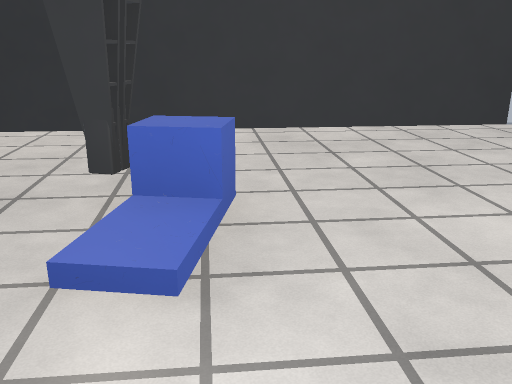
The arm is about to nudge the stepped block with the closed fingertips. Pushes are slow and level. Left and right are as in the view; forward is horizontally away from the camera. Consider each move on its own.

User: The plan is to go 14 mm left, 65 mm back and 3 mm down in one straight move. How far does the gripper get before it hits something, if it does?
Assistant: All the way

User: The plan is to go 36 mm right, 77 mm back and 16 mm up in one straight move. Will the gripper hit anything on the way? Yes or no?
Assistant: Yes

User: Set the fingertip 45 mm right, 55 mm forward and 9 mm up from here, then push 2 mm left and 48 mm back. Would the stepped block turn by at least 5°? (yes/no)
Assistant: no

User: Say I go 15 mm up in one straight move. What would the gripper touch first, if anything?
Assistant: Nothing

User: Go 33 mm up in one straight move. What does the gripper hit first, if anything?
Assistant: Nothing

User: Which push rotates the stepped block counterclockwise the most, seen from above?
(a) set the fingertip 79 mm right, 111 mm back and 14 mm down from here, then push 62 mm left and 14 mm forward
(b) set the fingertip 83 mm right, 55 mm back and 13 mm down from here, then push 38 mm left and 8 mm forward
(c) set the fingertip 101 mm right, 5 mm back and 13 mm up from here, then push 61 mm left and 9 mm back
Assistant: (c)

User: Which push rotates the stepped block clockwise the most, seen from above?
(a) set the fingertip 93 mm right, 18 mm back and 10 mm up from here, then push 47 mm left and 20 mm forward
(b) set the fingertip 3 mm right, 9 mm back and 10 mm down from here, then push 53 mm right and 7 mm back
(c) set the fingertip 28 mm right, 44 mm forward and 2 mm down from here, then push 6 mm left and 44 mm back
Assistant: (b)
